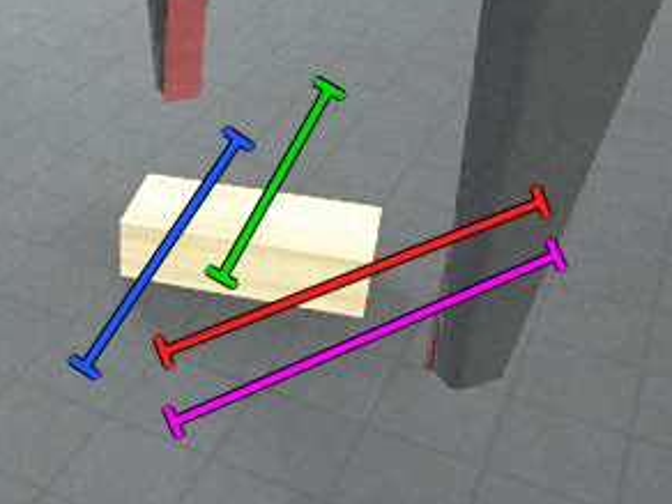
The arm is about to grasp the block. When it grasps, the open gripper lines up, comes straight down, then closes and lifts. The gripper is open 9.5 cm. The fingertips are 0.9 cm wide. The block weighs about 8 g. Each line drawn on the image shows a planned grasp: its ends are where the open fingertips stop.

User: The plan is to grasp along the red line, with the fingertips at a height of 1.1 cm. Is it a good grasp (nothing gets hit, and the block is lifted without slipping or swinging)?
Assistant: No
